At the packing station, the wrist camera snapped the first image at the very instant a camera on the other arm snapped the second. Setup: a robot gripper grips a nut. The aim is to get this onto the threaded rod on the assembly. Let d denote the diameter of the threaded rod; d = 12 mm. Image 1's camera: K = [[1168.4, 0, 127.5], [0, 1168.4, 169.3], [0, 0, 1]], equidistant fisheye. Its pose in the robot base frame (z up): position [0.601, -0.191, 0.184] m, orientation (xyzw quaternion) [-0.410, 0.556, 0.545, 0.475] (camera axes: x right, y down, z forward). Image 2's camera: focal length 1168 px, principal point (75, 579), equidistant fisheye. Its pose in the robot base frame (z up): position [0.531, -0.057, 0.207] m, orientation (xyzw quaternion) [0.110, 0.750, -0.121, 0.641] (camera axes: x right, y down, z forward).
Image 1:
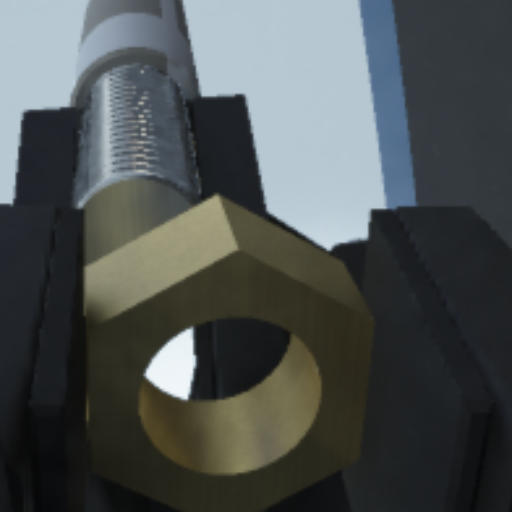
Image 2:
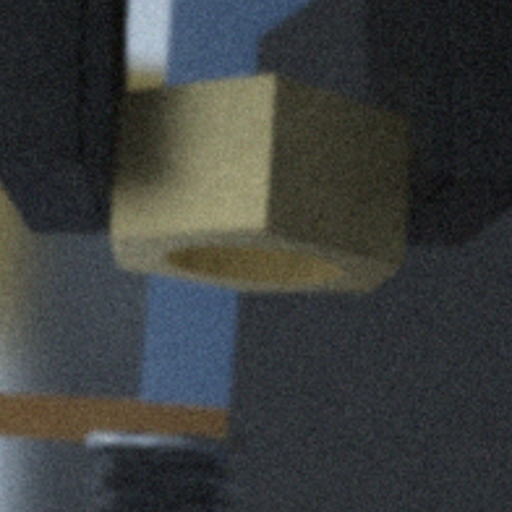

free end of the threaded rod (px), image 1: (137, 239)
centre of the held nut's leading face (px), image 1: (212, 330)
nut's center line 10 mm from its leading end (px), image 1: (230, 397)
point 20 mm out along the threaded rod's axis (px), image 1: (138, 357)
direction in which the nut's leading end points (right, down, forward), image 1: [-0.06, -0.33, 0.94]
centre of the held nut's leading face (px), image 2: (252, 265)
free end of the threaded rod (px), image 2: (168, 435)
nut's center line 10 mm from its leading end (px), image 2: (261, 129)
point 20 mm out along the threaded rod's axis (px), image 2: (172, 160)
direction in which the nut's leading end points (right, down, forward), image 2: [-0.09, 0.99, 0.09]
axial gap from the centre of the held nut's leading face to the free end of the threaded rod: 11.9 mm
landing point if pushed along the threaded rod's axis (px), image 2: (249, 436)
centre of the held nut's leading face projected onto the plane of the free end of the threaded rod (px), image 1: (203, 263)
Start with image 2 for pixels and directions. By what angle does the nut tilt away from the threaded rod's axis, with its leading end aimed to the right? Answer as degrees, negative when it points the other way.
-4
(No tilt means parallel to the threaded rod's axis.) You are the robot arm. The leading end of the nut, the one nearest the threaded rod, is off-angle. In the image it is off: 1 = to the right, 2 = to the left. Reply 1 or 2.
2
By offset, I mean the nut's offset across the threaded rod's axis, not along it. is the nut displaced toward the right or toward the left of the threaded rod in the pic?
toward the right
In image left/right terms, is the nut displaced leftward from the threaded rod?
No
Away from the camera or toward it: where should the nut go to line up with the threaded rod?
Away from it
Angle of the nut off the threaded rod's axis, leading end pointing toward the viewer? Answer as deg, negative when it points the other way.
1
